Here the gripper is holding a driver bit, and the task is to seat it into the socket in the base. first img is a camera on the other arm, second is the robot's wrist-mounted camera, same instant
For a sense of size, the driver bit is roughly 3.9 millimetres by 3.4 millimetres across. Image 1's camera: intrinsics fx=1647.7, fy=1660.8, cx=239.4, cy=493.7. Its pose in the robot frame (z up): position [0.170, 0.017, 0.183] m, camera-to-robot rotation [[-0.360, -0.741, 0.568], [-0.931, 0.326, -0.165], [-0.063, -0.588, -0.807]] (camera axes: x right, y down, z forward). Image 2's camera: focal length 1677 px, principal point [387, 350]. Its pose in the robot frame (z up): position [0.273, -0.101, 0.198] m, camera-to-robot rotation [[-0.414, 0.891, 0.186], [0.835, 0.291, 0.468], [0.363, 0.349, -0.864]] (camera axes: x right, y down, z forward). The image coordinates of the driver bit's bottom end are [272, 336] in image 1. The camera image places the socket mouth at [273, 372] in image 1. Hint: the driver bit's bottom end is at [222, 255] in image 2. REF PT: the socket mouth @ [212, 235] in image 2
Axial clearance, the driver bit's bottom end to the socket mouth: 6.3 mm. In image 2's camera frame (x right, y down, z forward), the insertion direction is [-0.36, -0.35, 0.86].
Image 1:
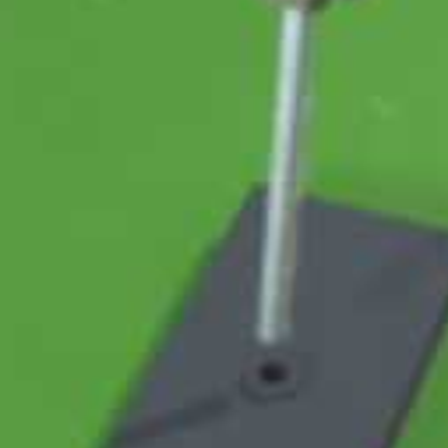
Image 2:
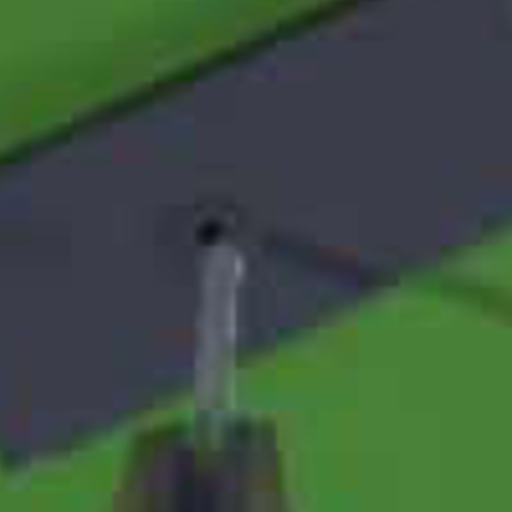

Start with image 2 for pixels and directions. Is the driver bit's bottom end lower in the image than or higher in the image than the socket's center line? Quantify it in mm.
0.4 mm lower
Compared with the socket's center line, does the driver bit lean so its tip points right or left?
Right
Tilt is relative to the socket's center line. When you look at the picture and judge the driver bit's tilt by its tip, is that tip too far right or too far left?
The tip is too far right.
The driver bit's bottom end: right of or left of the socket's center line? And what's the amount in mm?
0.7 mm left
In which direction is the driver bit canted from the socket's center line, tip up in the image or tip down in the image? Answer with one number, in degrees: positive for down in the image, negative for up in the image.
-6
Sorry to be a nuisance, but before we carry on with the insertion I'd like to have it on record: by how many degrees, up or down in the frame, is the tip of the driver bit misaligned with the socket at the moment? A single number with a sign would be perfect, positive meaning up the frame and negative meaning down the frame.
+6°
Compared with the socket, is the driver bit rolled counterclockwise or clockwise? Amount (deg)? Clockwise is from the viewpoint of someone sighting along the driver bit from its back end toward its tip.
Unclear from this view: probably between 29 deg clockwise and 3 deg counterclockwise. I'd look again from closer, or from another side.
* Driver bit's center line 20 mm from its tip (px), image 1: [284, 197]
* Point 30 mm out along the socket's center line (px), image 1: [261, 209]
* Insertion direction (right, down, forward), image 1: [0.06, 0.59, 0.81]
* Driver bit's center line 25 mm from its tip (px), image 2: [216, 358]
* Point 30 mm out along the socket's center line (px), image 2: [291, 319]
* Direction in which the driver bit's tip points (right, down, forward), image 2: [-0.06, -0.47, 0.88]
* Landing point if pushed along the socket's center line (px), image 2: [207, 239]
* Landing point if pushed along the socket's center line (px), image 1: [274, 368]
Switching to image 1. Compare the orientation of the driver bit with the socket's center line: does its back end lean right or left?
Right
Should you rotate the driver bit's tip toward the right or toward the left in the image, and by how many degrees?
Toward the right, 8°
